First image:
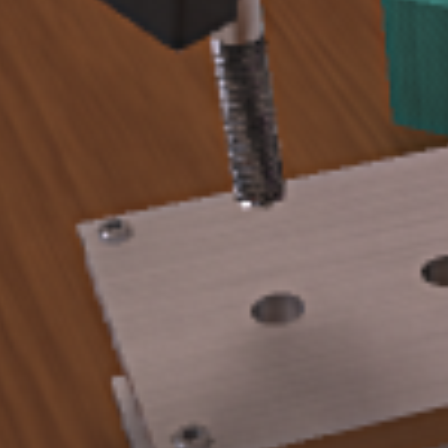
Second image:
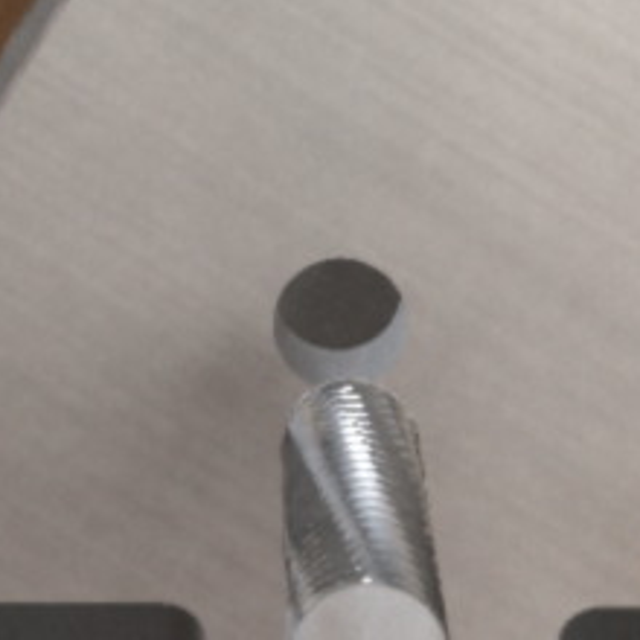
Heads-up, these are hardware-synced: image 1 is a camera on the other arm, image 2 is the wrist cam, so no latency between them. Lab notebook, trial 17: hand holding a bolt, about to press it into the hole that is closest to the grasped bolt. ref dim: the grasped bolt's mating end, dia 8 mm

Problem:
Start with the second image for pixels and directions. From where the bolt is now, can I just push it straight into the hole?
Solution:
Yes. It's lined up and straight, so slide it straight in.
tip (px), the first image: (260, 196)
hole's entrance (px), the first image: (278, 309)
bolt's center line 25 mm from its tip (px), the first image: (240, 51)
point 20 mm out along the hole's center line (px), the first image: (263, 205)
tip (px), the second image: (350, 443)
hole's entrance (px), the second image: (340, 324)
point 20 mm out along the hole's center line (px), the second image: (350, 438)
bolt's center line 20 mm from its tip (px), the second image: (362, 590)
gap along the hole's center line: 21.6 mm
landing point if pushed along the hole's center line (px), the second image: (339, 320)
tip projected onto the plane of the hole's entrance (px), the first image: (276, 308)
